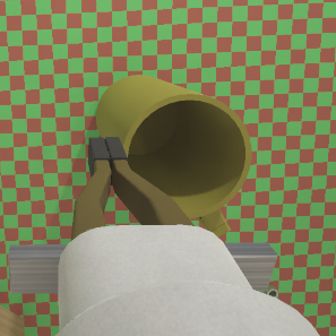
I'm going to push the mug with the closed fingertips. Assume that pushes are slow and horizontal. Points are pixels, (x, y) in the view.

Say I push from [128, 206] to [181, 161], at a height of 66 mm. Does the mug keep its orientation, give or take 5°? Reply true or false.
false
